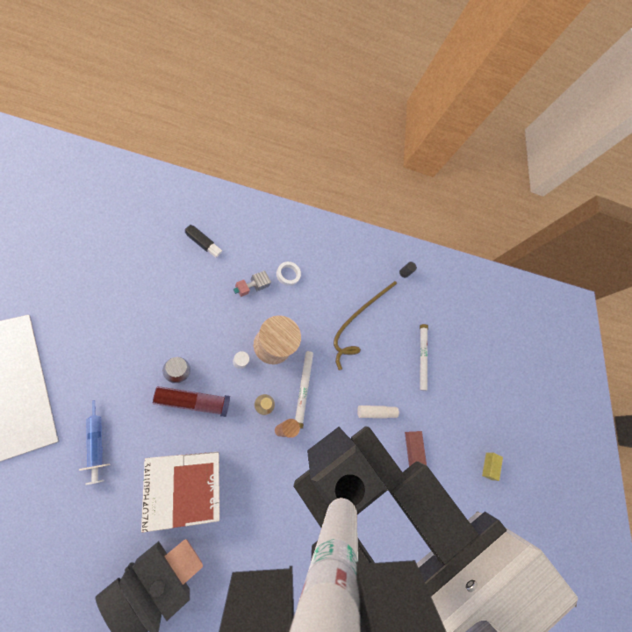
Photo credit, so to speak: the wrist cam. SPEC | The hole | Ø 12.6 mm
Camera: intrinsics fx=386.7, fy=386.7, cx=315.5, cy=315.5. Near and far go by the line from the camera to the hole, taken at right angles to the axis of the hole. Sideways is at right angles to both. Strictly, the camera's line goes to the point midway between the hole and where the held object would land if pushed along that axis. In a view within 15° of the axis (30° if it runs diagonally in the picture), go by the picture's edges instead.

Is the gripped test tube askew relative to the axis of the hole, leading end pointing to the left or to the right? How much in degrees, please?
Right, 5°
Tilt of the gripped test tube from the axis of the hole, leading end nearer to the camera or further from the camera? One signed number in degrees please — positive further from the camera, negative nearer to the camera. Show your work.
Leading end at [341, 514]
50 mm back along its center line: [334, 566]
If it were straight, that would be at [366, 590]
The difference has a component of 34.4 px nearer to the camera
At about 4.93 px/mm, that's 34.4 / 4.93 = 7.0 mm
Its rear end leans asin(7.0 / 50) = 8° that way, so its leading end points further from the camera
=> +8
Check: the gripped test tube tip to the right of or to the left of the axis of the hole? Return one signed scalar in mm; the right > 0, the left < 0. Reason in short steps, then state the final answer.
Leading end at [341, 514], hole at [350, 490]
Gap along the axis ≈ 26.8 mm
Pushed straight in, it lands at [334, 492]
Its miss has a component of 14.9 px to the left
Scale that way ≈ 2.43 px/mm
Offset = 14.9 / 2.43 = 6.1 mm
=> -6.1
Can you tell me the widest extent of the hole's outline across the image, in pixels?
32 px
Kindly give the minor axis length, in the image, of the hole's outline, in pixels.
30 px
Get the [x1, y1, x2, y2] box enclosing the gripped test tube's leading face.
[328, 499, 355, 528]
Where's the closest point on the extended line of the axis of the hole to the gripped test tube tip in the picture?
[360, 511]
